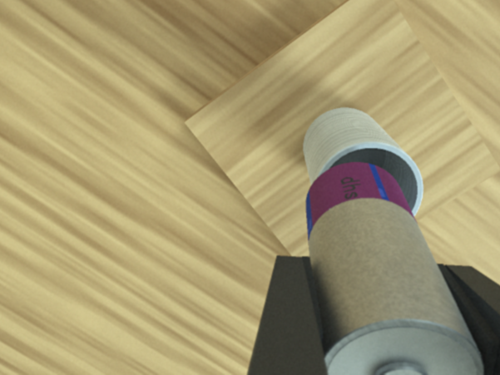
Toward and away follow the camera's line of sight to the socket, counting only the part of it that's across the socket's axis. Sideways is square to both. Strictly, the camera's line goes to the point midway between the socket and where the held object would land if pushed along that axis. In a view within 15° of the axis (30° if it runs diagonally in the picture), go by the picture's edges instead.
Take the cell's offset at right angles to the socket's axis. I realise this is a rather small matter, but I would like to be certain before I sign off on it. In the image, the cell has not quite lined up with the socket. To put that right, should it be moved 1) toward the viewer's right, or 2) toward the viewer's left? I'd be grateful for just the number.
1
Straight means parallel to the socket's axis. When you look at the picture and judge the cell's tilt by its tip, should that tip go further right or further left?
The tip should go further left.
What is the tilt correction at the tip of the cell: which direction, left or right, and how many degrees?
Left, 5°
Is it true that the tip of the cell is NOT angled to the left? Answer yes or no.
yes
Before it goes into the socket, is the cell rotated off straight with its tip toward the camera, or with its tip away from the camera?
It's rotated with its tip toward the camera.
